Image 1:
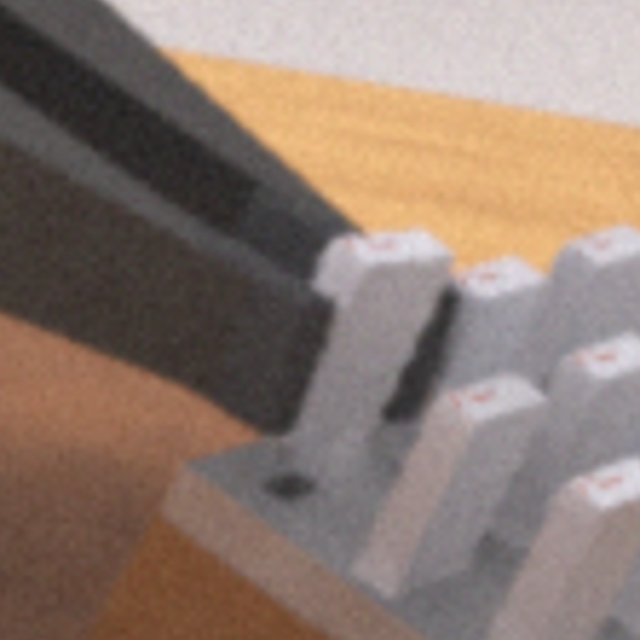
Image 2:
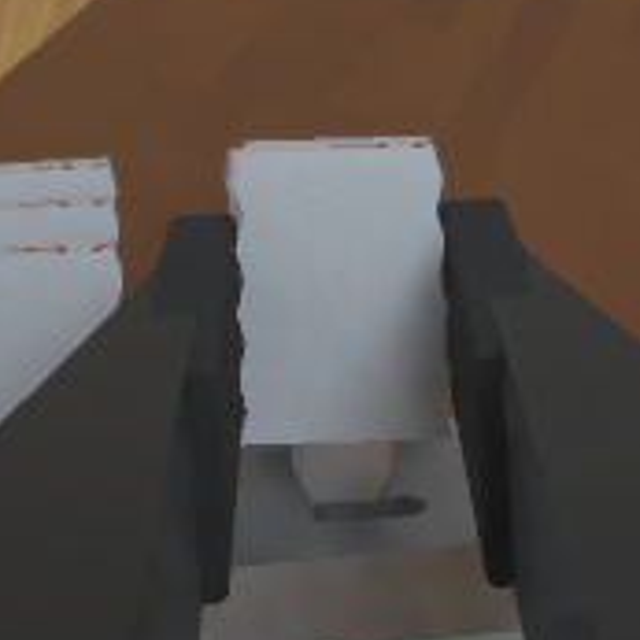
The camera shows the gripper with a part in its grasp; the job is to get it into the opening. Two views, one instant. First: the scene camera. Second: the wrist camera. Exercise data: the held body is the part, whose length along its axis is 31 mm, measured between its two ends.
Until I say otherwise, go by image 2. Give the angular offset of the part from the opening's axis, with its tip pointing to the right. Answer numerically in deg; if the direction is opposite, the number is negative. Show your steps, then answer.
Tip at (348, 495)
30 mm back along its center line: (337, 158)
If it were straight, that would be at (336, 158)
The difference has a component of 1.2 px to the right
At about 10.47 px/mm, that's 1.2 / 10.47 = 0.1 mm
Its rear end leans asin(0.1 / 30) = 0° that way
Answer: 0
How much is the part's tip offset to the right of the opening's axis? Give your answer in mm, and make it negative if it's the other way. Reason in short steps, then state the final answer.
Tip at (348, 495), opening at (369, 509)
Gap along the axis ≈ 2.2 mm
Pushed straight in, it lands at (348, 521)
Its miss has a component of 21.0 px to the left
Scale that way ≈ 10.73 px/mm
Offset = 21.0 / 10.73 = 2.0 mm
Answer: -2.0
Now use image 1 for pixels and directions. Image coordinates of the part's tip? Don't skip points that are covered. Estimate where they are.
(295, 458)
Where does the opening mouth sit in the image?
(291, 485)
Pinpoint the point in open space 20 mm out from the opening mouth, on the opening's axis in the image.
(355, 350)
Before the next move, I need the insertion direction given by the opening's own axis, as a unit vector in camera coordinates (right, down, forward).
[-0.37, 0.81, 0.45]
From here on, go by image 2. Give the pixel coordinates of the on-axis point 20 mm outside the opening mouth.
(361, 285)
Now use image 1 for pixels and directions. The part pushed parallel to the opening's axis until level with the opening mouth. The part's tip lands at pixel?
(287, 473)
